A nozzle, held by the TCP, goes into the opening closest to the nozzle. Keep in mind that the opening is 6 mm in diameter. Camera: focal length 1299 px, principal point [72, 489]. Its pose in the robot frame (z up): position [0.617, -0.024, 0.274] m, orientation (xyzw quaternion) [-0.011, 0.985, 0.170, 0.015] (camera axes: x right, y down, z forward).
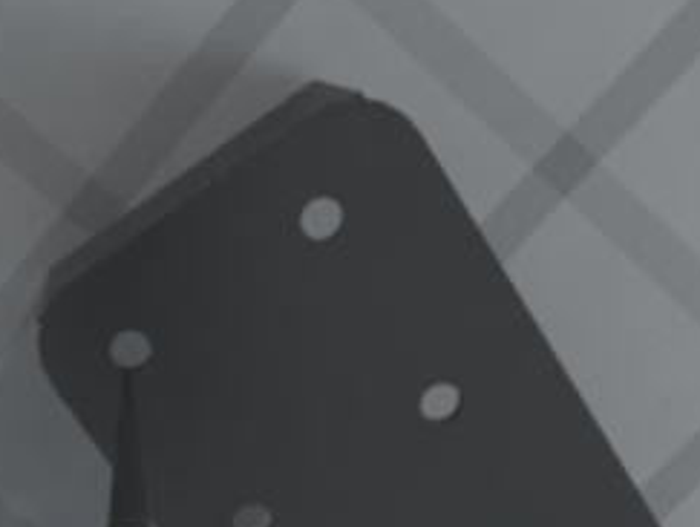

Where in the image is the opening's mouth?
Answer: [130, 351]
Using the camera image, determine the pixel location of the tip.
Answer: [127, 371]
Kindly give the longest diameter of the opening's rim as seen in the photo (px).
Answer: 41
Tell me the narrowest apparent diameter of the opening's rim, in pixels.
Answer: 40
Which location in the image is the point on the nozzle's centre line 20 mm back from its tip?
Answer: [127, 442]
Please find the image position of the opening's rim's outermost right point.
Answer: [151, 351]
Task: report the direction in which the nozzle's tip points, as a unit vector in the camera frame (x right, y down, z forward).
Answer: [0.03, -0.52, 0.86]
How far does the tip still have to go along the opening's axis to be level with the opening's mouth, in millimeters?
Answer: Unclear when looking along the axis: probably 1 to 21 mm. A side view would settle it.
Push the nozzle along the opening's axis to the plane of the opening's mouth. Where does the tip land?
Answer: [126, 351]
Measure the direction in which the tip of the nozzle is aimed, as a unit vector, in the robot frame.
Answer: [0.00, -0.20, -0.98]
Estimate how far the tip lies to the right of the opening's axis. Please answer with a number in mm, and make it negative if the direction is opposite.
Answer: -0.6
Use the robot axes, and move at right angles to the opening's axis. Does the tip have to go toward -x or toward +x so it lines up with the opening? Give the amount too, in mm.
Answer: 0.6 mm -x
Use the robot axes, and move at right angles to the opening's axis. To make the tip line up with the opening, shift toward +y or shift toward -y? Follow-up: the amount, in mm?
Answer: 0.1 mm -y
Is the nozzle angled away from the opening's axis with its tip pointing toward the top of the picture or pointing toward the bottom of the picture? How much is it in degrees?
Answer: 12 deg up
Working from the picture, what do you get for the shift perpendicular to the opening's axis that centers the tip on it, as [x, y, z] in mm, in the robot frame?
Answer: [-0.6, -0.1, 0.0]
